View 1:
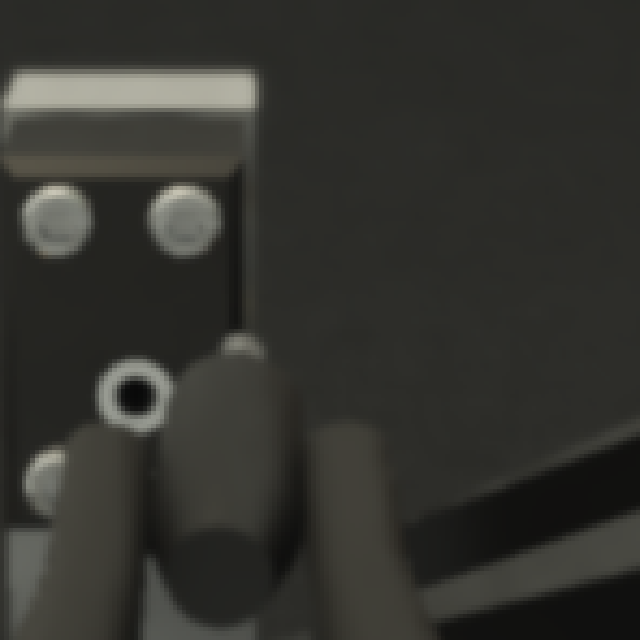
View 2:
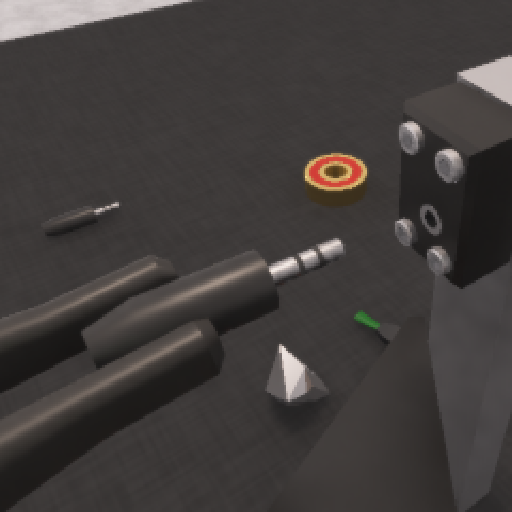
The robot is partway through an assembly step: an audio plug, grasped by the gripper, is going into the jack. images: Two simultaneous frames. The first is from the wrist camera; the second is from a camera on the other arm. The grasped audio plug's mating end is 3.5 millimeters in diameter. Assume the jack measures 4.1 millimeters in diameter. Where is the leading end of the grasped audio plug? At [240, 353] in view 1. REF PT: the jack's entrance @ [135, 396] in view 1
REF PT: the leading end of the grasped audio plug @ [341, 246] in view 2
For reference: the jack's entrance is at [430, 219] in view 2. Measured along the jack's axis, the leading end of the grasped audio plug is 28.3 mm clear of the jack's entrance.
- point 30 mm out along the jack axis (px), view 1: [120, 531]
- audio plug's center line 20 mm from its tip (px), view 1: [231, 451]
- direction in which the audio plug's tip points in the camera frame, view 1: [0.04, -0.16, 0.99]
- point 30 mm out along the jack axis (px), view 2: [308, 277]
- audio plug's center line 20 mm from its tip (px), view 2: [228, 295]
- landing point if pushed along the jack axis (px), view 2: [468, 188]
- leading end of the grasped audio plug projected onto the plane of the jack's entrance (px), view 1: [238, 249]
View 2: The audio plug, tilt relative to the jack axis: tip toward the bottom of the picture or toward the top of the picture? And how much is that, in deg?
2° down
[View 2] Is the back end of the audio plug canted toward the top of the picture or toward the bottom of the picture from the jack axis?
up
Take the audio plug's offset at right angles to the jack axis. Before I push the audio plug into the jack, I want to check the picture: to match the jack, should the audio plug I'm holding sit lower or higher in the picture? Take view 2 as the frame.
lower
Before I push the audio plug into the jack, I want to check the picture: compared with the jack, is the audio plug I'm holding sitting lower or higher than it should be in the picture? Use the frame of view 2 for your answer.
higher
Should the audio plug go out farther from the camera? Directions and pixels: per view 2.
Yes
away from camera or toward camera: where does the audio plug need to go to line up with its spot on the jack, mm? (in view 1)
away from camera, 14.5 mm
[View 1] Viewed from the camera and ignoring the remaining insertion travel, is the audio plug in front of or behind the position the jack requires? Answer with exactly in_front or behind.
in_front
